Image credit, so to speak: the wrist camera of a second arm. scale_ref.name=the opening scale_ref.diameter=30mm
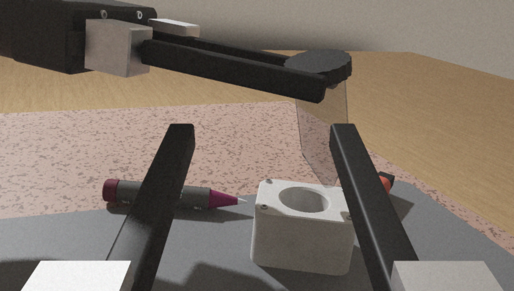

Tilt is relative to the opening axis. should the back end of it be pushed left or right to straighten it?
right

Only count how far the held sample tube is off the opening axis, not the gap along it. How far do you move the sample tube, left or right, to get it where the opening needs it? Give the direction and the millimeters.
12.9 mm left

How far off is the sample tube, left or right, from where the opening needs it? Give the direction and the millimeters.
12.9 mm right

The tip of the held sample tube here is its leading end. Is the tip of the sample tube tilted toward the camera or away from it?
away
